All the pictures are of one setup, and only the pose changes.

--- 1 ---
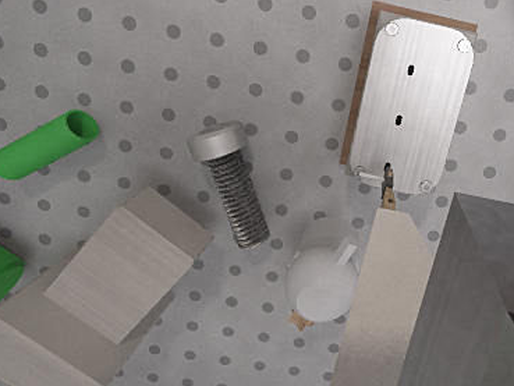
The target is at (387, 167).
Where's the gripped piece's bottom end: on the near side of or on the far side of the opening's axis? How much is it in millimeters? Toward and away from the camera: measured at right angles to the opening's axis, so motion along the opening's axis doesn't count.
0.1 mm to the far side

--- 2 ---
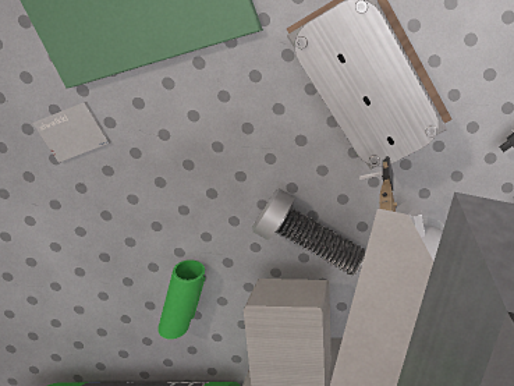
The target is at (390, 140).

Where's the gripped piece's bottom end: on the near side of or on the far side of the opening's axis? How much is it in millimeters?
3.0 mm to the far side

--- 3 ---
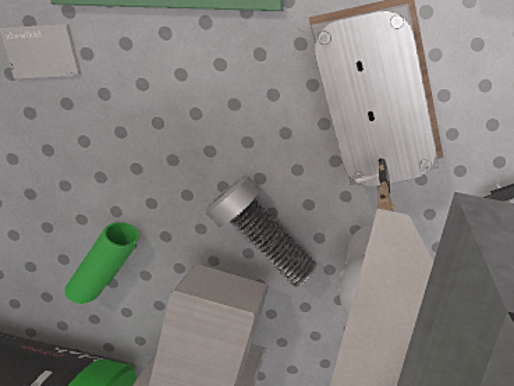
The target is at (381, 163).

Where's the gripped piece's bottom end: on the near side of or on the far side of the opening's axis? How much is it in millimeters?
2.0 mm to the near side

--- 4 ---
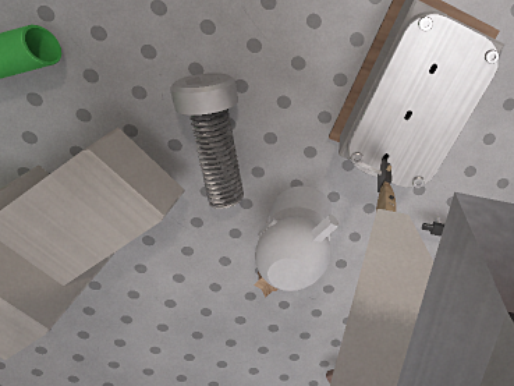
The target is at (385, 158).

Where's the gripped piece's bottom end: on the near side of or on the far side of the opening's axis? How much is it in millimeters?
0.6 mm to the far side

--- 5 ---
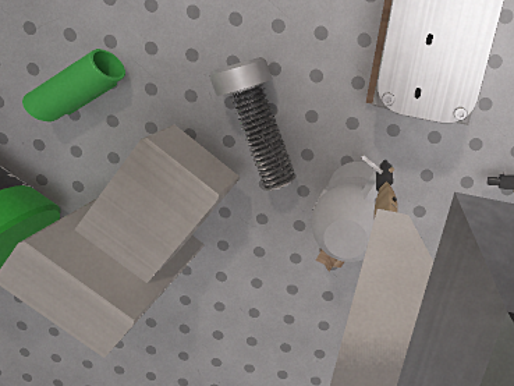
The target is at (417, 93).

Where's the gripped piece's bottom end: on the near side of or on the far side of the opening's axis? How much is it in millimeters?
29.1 mm to the far side

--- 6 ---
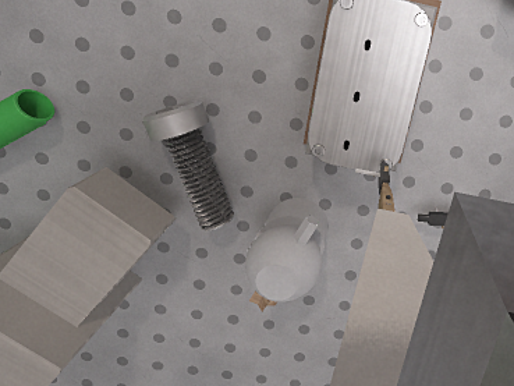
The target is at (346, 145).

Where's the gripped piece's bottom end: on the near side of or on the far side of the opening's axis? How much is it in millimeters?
5.5 mm to the far side

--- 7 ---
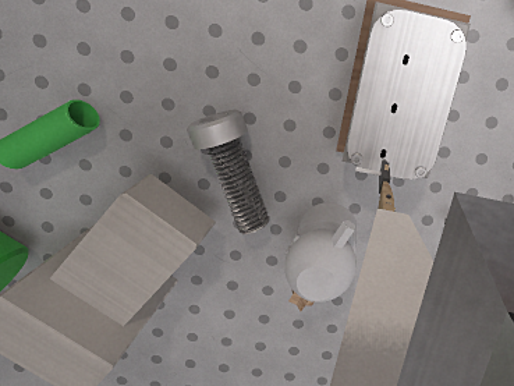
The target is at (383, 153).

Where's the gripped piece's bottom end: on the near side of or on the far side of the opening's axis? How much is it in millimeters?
0.0 mm

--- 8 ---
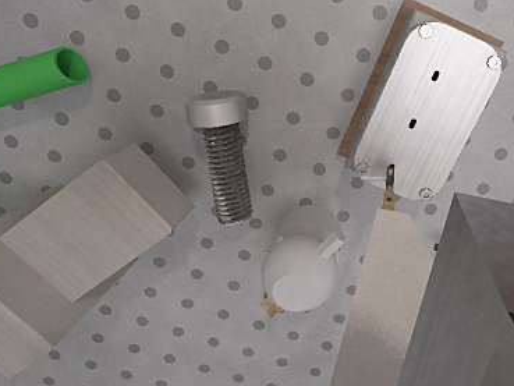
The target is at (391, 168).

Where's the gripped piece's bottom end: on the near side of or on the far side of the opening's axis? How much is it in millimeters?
0.0 mm
